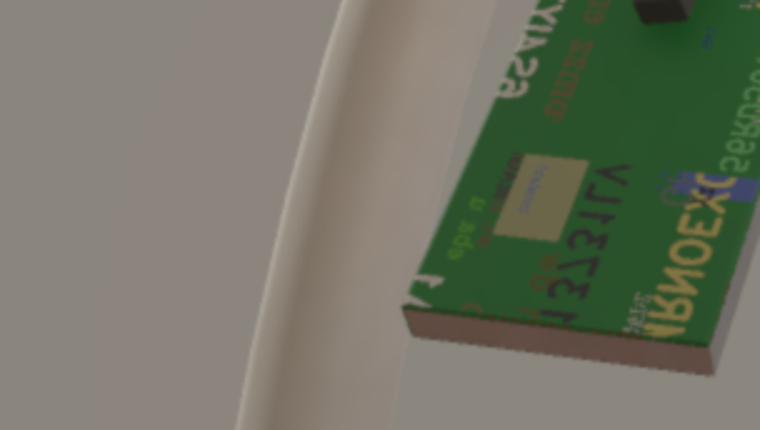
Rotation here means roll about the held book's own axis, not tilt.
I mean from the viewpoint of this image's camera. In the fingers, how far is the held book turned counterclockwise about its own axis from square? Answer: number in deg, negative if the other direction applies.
-13

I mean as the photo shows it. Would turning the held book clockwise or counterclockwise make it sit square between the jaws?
counterclockwise
